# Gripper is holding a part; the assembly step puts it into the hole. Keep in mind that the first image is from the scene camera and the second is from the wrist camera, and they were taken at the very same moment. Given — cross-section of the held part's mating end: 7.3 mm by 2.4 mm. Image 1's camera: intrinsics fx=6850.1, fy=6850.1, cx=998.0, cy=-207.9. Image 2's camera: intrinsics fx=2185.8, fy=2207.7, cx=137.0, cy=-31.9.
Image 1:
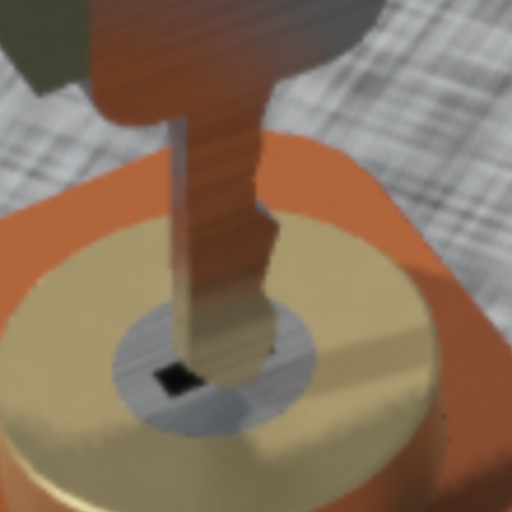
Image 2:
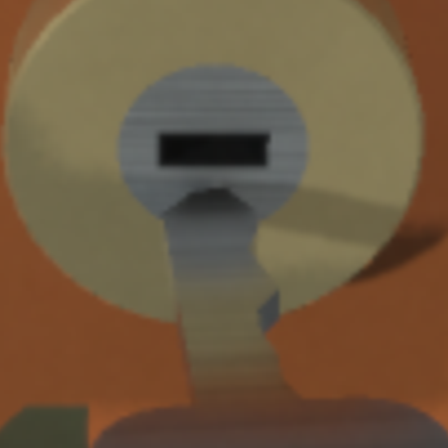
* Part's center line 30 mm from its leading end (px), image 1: (228, 24)
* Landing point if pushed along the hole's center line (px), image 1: (234, 394)
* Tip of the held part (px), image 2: (210, 204)
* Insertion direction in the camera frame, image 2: [0.00, -0.41, 0.91]
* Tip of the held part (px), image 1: (232, 374)
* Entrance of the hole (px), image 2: (213, 149)

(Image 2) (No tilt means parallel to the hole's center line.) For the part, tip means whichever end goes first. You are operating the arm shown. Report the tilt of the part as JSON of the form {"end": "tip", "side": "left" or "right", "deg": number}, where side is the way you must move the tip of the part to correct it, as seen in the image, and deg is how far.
{"end": "tip", "side": "right", "deg": 5}

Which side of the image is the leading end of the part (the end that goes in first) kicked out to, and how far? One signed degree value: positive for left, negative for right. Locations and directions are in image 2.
5°
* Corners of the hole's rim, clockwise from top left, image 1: (151, 373), (256, 326), (277, 353), (171, 400)
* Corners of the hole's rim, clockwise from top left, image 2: (157, 131), (269, 131), (268, 168), (157, 168)
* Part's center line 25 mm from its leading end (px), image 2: (259, 422)

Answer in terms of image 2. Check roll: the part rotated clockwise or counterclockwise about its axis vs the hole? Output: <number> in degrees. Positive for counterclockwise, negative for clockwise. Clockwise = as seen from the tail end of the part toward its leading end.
0
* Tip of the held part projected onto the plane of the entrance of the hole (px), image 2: (209, 190)
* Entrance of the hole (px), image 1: (214, 363)
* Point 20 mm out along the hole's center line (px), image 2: (223, 311)

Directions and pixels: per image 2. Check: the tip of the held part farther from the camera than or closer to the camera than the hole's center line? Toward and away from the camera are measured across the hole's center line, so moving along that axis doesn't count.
Farther
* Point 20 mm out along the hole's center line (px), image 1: (187, 144)
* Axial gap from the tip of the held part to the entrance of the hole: 2 mm

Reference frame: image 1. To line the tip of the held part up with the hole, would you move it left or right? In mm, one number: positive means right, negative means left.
-1

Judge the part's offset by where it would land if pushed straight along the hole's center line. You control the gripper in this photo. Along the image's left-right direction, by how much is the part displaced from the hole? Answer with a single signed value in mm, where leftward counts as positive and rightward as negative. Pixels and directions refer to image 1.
-1 mm
